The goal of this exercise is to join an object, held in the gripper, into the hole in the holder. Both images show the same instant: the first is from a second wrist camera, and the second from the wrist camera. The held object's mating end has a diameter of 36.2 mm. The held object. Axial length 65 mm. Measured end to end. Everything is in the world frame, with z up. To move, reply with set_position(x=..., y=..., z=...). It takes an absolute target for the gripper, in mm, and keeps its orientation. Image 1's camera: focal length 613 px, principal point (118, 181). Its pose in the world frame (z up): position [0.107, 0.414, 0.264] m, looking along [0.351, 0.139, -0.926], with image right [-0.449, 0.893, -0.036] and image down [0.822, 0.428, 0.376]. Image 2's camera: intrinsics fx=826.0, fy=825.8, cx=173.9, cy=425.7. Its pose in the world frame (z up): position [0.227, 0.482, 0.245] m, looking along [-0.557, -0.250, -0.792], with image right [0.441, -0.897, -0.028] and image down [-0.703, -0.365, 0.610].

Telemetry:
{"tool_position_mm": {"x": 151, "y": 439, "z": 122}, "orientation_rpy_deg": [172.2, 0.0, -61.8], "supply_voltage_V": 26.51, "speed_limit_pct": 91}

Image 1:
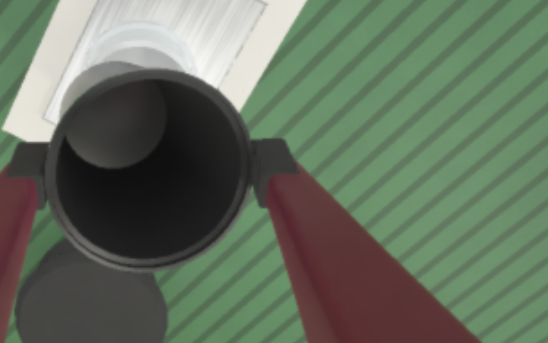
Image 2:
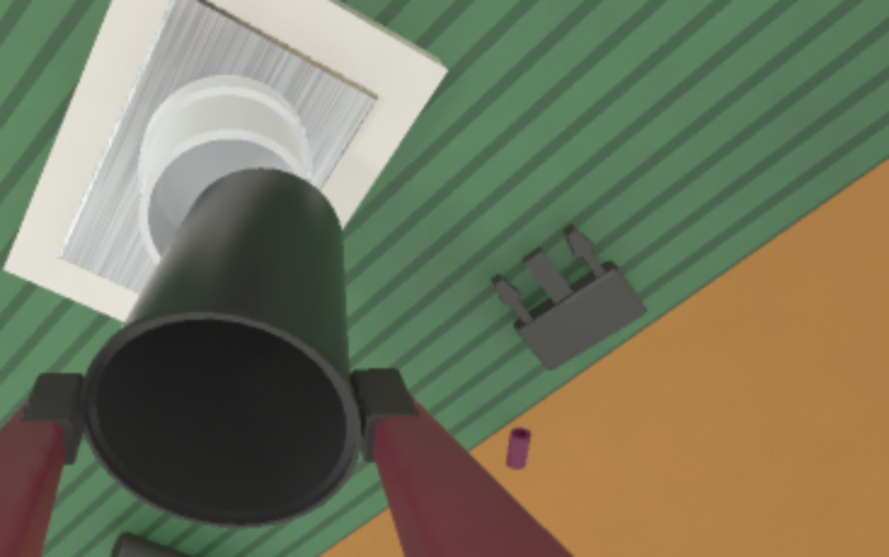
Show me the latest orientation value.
[172.2, 0.0, -61.8]
